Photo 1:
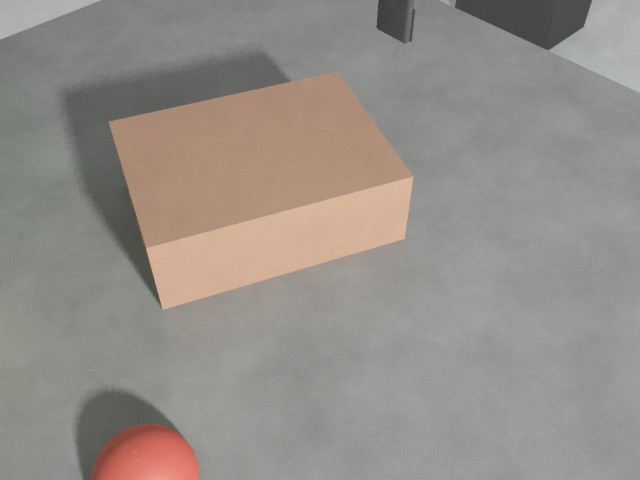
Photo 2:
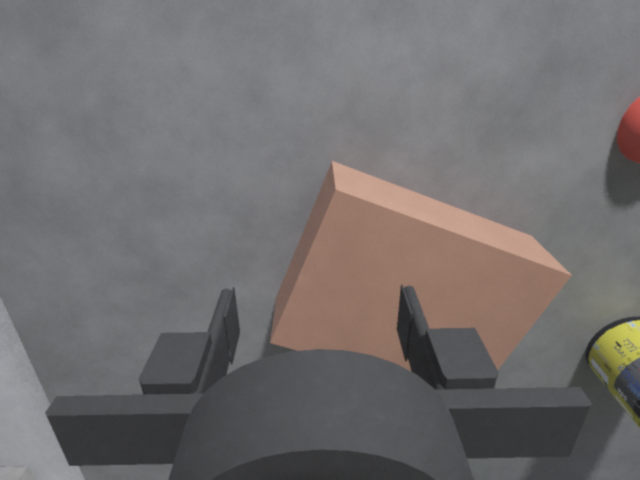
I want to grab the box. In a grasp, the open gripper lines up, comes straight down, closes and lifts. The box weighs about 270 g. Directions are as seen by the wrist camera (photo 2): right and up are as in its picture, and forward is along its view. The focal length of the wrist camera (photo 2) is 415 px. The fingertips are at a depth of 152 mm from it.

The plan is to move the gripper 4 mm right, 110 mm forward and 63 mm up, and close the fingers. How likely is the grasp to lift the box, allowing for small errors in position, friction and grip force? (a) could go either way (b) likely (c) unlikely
c

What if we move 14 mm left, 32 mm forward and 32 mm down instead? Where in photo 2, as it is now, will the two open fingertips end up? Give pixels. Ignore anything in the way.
(220, 369) and (353, 367)
